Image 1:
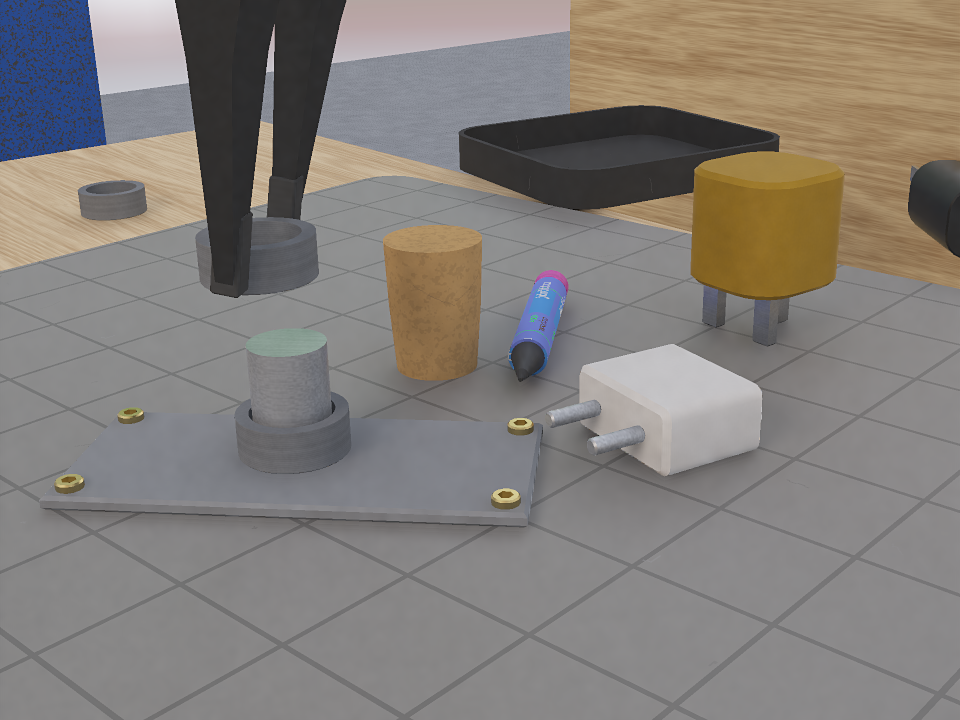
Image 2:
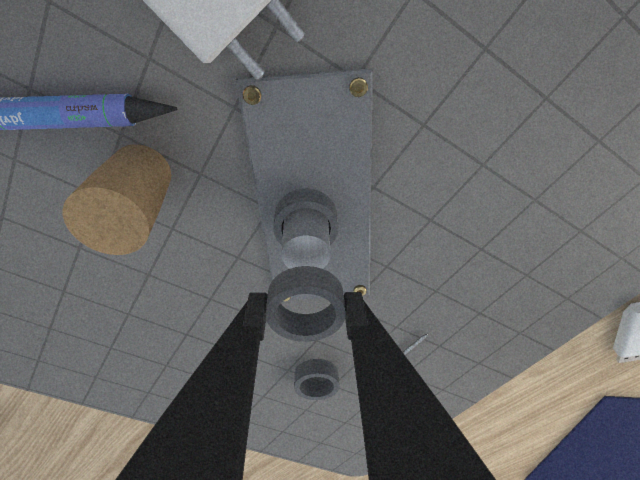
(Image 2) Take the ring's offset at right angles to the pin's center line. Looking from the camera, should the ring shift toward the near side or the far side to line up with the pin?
Near side
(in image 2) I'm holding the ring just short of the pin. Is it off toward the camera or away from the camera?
It's off away from the camera.
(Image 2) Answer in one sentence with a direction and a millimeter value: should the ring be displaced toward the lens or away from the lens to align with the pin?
It should be displaced 5 mm toward the lens.
